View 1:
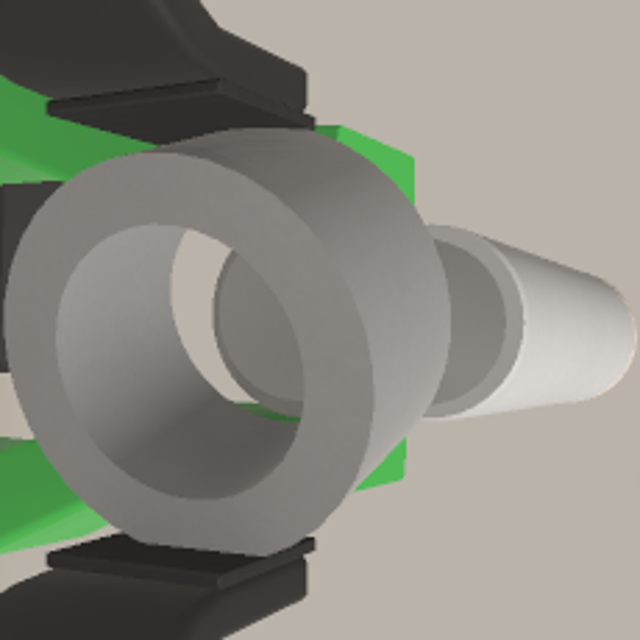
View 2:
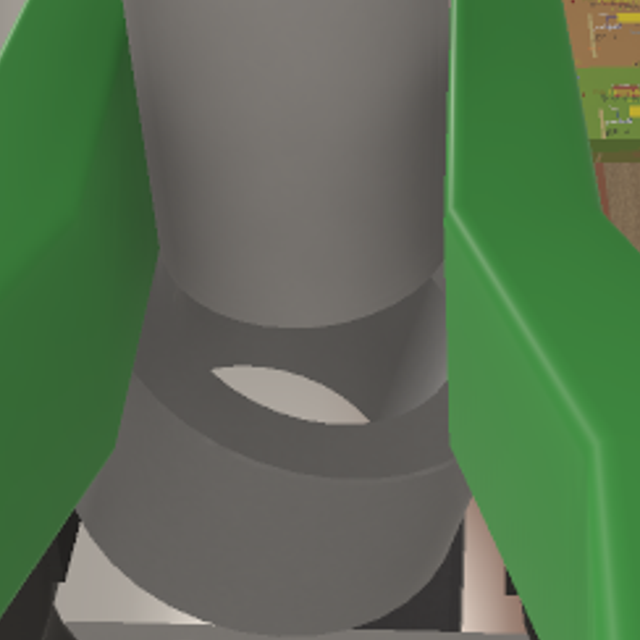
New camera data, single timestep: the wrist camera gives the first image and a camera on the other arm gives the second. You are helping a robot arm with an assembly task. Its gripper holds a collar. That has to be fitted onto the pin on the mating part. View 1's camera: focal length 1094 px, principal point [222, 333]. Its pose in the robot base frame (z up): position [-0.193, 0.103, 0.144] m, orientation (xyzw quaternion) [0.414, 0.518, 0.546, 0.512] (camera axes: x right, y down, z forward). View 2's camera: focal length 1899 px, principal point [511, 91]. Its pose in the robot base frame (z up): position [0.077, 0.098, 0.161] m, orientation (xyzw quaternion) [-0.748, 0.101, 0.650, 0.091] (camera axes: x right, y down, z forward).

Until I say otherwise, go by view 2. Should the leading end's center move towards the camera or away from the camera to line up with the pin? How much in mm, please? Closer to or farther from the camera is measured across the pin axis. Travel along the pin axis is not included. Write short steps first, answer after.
View 2: leading end at [318, 313], pin at [309, 242]
View 1: leading end at [275, 306], pin at [297, 310]
Let g be the gap along the axis, d the offset away from view 2's camera, and s the offset to the right in view 2
s ≈ 0.3 mm
In view 2 it looks 6.0 mm out along the axis: 0.75 g - 0.66 d = 6.0
In view 1 it looks 2.2 mm out along the axis: 0.43 g - 0.9 d - 0.06 s = 2.2
Solving: g = 10.1 mm, d = 2.3 mm
Answer: towards, 2.3 mm

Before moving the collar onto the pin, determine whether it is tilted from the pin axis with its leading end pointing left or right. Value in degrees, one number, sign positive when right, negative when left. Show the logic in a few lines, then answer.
Leading end at [318, 313]
20 mm back along its center line: [266, 465]
If it were straight, that would be at [332, 471]
The difference has a component of 64.5 px left
At about 11.0 px/mm, that's 64.5 / 11.0 = 5.9 mm
Its back end leans asin(5.9 / 20) = 17° that way, so its leading end points right
Answer: 17

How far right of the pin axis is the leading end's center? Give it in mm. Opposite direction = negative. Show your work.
Leading end at [318, 313], pin at [309, 242]
Gap along the axis ≈ 10.0 mm
Pushed straight on, it lands at [311, 224]
Its miss has a component of 3.7 px right
Scale that way ≈ 12.31 px/mm
Offset = 3.7 / 12.31 = 0.3 mm
Answer: 0.3
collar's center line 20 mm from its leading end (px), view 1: [174, 365]
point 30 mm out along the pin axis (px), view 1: [149, 296]
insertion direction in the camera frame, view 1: [0.49, 0.02, 0.87]
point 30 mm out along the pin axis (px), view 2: [330, 489]
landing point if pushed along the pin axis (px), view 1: [316, 310]
